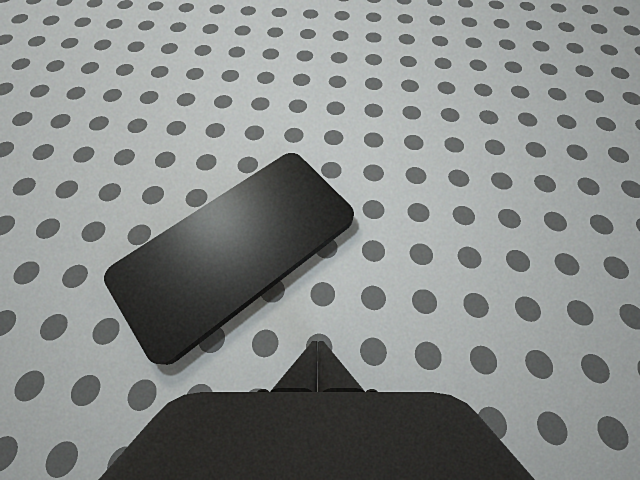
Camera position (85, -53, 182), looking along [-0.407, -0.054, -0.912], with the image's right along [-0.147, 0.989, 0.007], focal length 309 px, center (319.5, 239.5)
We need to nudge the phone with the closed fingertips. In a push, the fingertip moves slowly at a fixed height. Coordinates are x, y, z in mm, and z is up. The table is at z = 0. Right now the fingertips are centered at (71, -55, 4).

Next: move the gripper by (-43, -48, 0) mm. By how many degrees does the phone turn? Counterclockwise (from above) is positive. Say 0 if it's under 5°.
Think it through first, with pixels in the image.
The push goes from (317, 350) to (250, 264).
In the image, it goes mostly up.
The center of mass is at (236, 245).
The push's line passes through the center of mass.
Pushing up, through the center of mass, slides it with almost no turn.
Answer: 0
